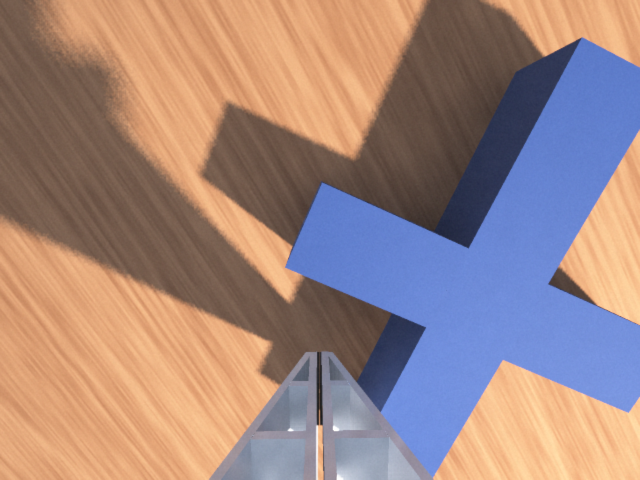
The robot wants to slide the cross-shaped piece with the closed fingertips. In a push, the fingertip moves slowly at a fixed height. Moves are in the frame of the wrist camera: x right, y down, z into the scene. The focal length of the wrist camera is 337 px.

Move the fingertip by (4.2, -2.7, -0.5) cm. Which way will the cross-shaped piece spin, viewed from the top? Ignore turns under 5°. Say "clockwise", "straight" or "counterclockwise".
straight

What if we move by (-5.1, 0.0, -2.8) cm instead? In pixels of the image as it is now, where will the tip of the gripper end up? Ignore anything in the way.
(140, 409)

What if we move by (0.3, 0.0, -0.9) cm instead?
(327, 381)
